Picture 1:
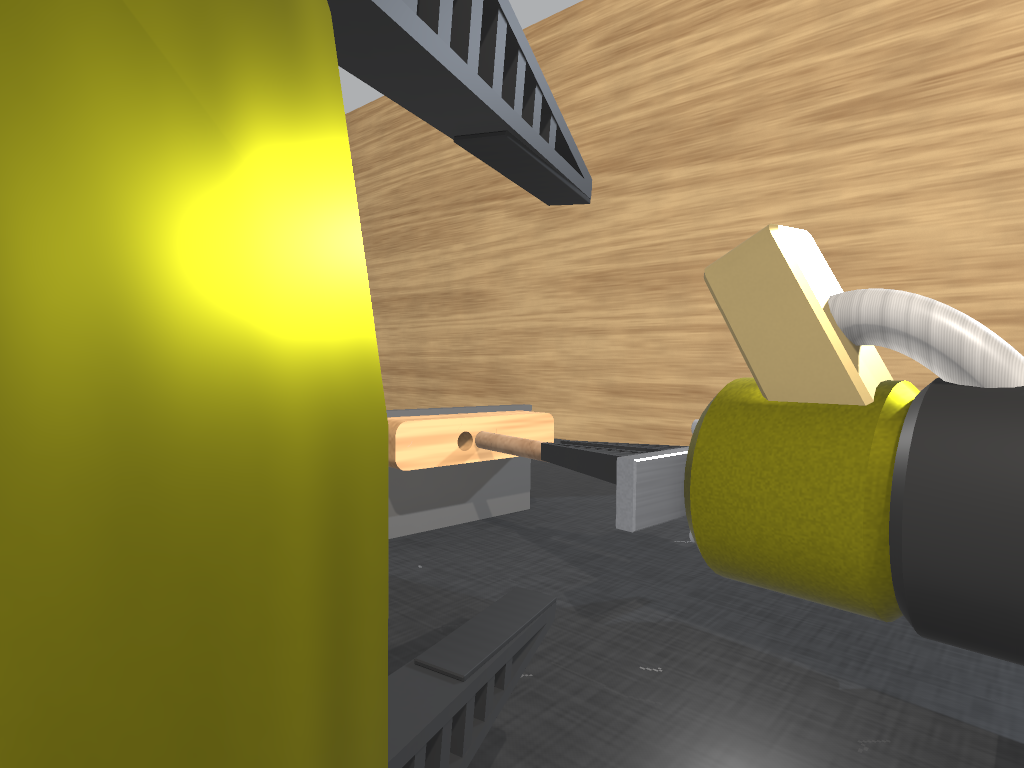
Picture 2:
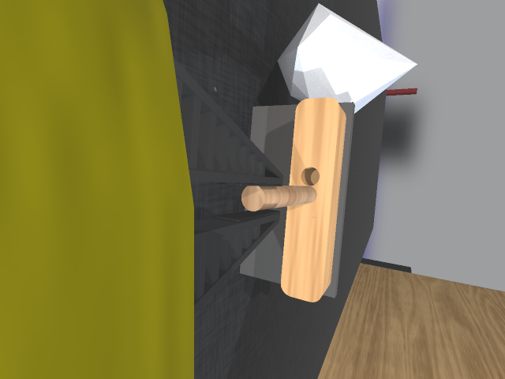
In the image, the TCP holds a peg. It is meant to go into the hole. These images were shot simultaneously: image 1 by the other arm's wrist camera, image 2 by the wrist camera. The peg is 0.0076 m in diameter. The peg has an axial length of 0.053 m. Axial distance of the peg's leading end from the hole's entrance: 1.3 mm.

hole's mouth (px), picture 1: (465, 441)
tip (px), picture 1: (481, 439)
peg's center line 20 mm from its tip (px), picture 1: (512, 445)
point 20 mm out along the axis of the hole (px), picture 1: (496, 446)
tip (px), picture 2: (308, 194)
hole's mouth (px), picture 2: (310, 176)
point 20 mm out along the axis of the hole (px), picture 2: (296, 174)
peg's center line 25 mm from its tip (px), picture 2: (288, 195)
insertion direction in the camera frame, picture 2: [0.45, 0.00, 0.89]
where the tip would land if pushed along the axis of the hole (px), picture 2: (309, 194)
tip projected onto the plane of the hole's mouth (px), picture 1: (479, 439)
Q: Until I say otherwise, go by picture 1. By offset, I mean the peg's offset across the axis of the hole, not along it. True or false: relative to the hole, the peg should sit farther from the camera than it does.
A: False
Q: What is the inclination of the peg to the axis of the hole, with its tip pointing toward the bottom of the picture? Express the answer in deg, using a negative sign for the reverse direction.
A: -1.4
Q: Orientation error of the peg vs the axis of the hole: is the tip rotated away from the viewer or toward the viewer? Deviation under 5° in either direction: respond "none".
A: none
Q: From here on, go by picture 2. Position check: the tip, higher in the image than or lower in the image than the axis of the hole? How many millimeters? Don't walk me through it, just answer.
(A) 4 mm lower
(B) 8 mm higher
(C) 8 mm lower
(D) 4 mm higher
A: C
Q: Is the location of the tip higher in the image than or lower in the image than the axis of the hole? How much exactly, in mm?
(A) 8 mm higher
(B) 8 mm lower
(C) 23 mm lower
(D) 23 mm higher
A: B
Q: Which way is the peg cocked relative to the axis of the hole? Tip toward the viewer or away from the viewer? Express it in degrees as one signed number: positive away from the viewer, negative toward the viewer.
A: -1.4
